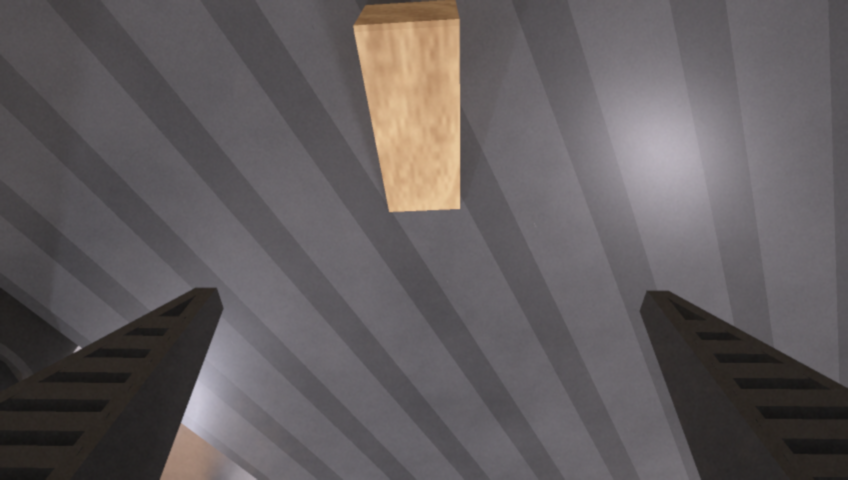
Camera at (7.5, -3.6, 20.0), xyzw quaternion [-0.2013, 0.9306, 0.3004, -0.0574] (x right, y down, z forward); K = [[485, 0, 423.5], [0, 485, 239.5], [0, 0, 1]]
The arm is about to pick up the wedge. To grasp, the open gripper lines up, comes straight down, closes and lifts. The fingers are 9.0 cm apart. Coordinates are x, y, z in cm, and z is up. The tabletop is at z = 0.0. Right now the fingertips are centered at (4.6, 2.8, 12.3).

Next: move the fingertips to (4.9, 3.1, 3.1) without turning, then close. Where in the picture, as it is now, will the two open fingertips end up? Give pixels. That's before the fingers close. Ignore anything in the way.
(299, 131) and (542, 132)

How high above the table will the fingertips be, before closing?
3.1 cm

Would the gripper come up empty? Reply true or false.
true

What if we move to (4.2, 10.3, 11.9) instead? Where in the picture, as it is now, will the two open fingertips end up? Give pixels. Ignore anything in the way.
(192, 457) and (487, 461)

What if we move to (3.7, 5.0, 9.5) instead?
(269, 292) and (581, 294)
